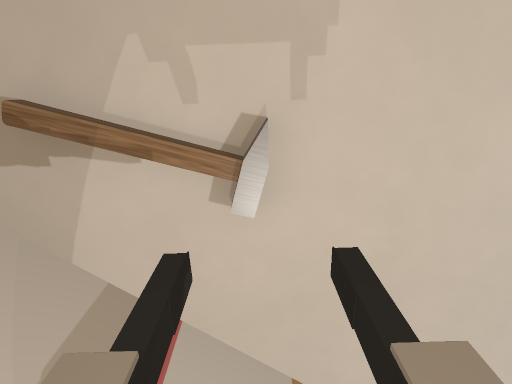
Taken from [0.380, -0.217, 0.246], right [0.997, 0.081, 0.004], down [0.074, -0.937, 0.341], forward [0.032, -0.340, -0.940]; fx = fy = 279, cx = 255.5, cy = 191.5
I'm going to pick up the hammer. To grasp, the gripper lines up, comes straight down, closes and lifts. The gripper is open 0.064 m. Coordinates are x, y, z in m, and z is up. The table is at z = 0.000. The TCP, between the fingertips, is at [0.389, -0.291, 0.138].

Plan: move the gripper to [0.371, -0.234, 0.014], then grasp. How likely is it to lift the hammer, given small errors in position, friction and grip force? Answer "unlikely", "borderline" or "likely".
borderline

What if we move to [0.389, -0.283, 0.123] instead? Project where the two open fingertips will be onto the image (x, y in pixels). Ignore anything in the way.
[197, 235] and [326, 231]

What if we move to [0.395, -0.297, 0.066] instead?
[222, 214] and [313, 211]

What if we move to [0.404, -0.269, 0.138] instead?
[226, 225] and [375, 220]

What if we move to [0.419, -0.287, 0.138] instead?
[258, 263] and [399, 259]

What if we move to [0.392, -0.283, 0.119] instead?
[204, 232] and [330, 228]

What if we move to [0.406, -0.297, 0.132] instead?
[228, 272] and [361, 267]

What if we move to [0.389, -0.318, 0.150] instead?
[184, 334] and [328, 330]

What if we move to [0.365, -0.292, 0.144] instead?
[133, 274] and [280, 269]
